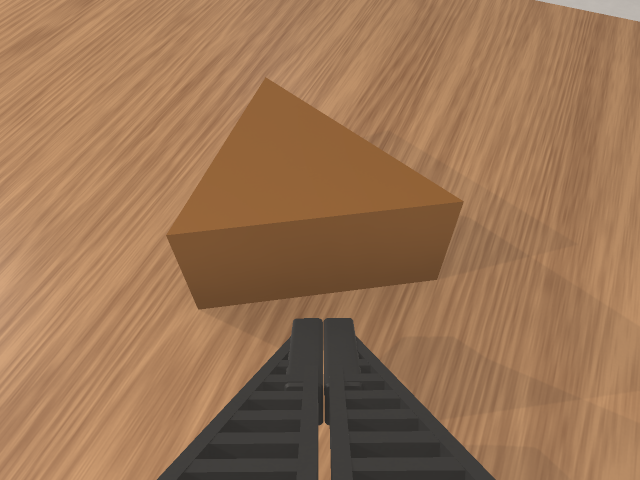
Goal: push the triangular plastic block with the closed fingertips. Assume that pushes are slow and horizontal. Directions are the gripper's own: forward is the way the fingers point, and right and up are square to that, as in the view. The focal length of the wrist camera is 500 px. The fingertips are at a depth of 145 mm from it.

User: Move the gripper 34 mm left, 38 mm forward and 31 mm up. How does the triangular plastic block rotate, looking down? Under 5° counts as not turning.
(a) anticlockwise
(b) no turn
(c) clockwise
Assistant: c

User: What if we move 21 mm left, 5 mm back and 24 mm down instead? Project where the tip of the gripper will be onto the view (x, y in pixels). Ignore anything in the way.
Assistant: (250, 417)

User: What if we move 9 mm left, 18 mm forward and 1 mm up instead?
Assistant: (294, 309)
